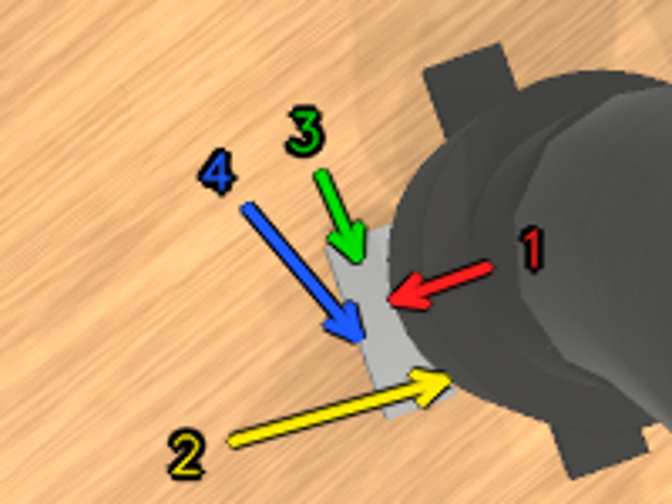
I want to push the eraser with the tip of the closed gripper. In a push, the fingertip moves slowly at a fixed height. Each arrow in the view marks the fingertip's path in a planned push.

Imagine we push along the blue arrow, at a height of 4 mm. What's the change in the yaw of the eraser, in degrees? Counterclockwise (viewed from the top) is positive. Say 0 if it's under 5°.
0
